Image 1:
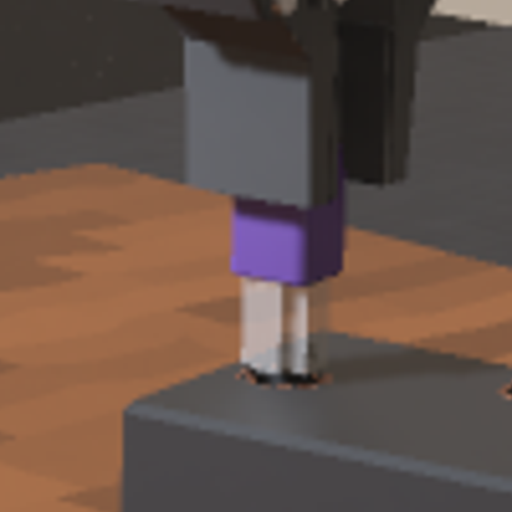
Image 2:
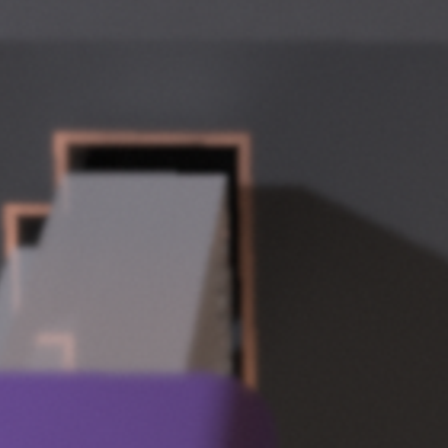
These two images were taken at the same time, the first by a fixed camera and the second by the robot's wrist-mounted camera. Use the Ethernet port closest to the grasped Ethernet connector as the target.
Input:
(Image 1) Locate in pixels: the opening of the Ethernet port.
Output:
(284, 376)

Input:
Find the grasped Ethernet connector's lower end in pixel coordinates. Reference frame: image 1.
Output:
(284, 365)

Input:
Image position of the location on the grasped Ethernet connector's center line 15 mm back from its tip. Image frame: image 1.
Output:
(287, 273)

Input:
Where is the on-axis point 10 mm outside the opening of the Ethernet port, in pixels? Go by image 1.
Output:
(286, 315)

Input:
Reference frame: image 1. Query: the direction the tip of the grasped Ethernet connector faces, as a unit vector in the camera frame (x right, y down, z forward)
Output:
[-0.08, 0.96, 0.27]

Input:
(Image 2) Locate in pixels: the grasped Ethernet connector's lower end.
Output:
(149, 299)

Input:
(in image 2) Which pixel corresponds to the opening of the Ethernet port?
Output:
(156, 274)

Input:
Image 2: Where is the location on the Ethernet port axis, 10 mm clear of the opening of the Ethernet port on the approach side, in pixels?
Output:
(123, 421)

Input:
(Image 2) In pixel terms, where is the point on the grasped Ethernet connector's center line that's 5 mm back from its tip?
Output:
(131, 371)

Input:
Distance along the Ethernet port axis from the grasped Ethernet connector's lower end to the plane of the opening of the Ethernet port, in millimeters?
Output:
2 mm

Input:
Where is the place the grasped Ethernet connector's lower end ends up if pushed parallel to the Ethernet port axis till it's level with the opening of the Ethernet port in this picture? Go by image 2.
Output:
(154, 274)

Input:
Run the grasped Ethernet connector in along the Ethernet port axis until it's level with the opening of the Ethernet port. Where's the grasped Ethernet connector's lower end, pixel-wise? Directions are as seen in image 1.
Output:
(284, 377)

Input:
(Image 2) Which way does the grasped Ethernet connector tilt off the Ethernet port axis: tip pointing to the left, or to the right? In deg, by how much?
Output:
0°
